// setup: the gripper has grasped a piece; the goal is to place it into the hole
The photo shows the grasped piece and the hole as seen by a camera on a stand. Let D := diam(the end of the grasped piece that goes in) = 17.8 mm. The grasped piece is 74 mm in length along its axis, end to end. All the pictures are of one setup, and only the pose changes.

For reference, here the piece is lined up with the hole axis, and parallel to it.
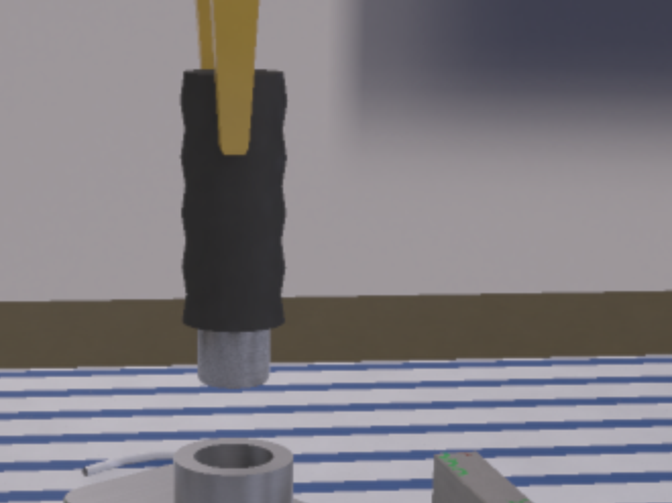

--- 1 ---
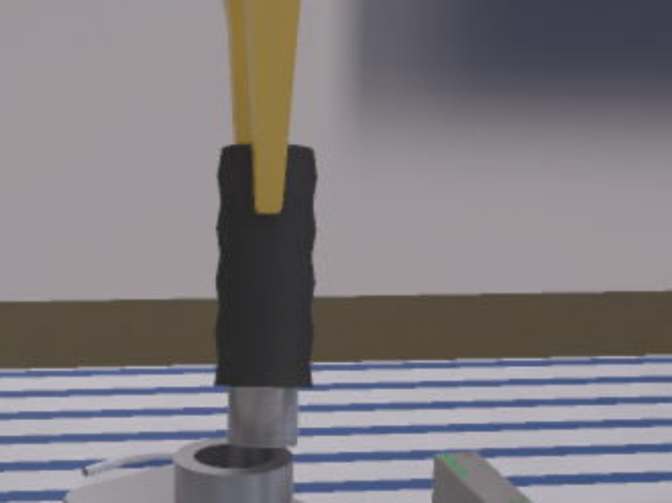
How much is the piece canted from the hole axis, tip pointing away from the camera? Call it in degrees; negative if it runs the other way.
-15
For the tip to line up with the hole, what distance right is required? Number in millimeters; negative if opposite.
-7
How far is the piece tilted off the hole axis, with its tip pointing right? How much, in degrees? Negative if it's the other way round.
-1
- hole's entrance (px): (233, 455)
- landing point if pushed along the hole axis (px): (262, 454)

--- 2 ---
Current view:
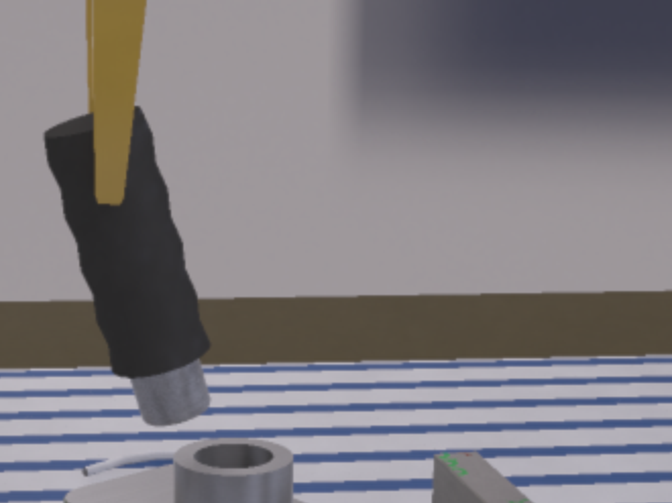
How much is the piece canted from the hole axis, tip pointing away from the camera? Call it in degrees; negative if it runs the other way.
+5
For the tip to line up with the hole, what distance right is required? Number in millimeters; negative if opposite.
+14
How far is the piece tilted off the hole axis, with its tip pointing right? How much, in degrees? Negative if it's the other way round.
+14
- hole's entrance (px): (233, 455)
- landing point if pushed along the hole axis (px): (177, 457)

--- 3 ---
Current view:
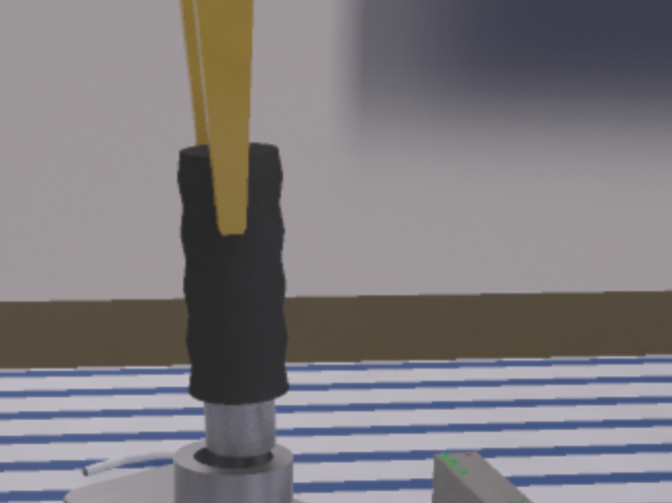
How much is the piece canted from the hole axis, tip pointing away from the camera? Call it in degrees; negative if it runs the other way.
+1
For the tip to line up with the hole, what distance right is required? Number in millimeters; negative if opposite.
-2
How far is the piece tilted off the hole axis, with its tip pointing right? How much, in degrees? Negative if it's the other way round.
+2
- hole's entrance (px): (233, 455)
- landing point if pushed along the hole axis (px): (241, 455)

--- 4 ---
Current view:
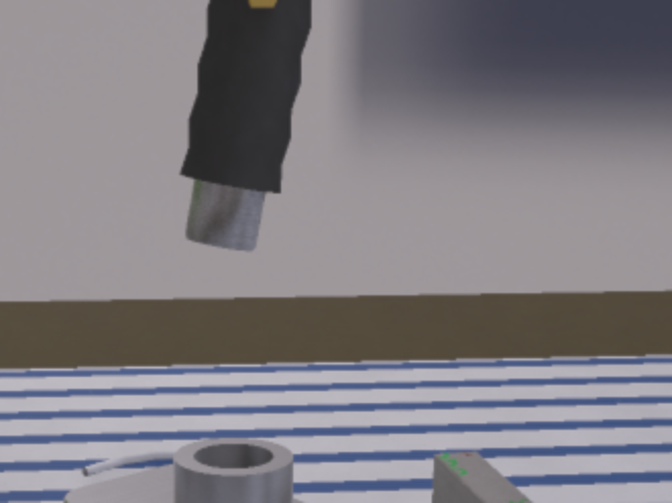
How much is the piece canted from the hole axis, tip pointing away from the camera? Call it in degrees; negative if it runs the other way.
-5
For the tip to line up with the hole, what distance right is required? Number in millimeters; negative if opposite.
+3
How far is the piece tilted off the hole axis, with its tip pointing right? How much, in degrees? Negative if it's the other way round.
-10
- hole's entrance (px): (233, 455)
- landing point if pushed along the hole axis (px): (220, 445)

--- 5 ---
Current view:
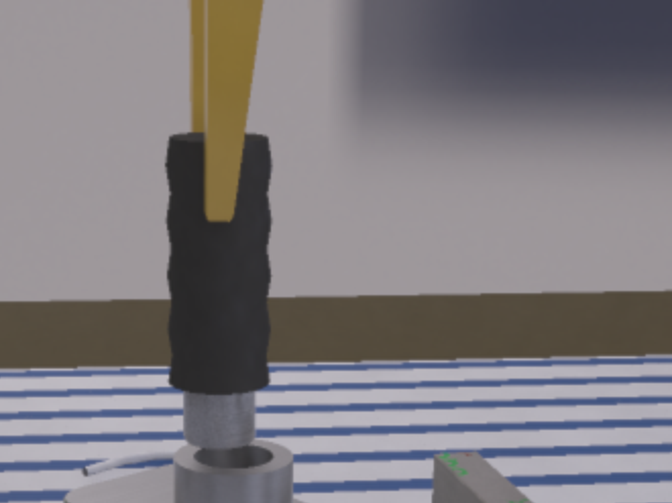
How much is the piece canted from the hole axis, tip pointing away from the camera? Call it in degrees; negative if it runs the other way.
0
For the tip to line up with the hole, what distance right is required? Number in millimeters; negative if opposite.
+4
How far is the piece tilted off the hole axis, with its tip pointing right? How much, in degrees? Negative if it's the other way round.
0
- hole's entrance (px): (233, 455)
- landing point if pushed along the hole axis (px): (219, 459)

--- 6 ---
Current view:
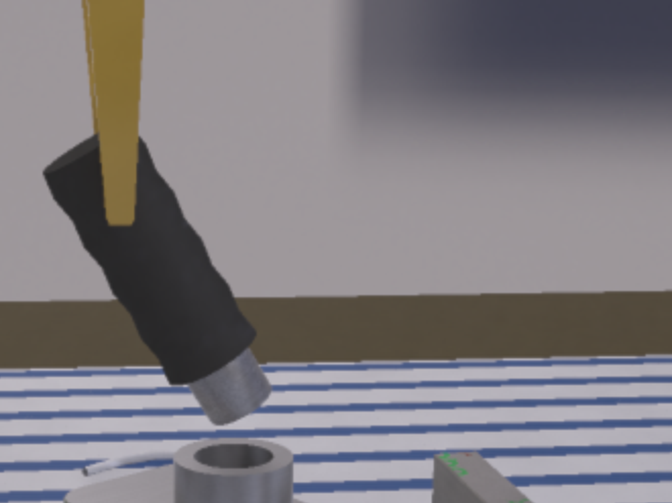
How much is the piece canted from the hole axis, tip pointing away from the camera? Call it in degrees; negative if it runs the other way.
+5
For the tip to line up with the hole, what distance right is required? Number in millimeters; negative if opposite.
-2
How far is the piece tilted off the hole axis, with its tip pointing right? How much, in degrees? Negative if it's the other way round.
+30
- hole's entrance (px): (233, 455)
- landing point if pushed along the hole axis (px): (241, 455)

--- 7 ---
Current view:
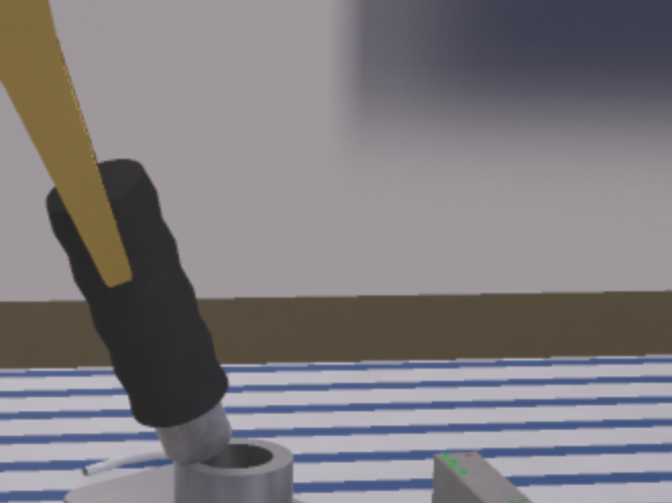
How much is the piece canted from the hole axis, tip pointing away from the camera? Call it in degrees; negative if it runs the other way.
+18
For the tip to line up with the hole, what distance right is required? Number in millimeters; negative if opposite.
+9
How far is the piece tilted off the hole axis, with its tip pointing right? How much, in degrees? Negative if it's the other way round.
+18
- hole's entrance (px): (233, 455)
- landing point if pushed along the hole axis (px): (199, 456)
